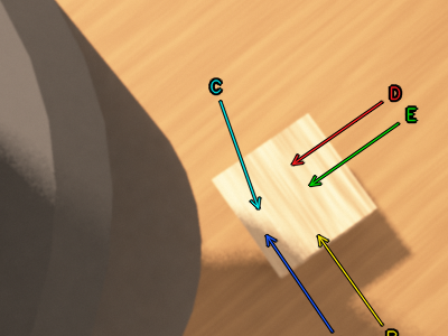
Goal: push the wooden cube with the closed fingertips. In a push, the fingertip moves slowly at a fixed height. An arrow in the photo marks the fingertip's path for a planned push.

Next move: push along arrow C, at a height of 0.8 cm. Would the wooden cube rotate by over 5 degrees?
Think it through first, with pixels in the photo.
The push goes from (220, 101) to (258, 208).
In the photo, it goes mostly down.
The center of mass is at (293, 202).
The push's line passes left of the center of mass.
Pushing down, left of the center of mass, turns it counterclockwise.
Answer: Yes
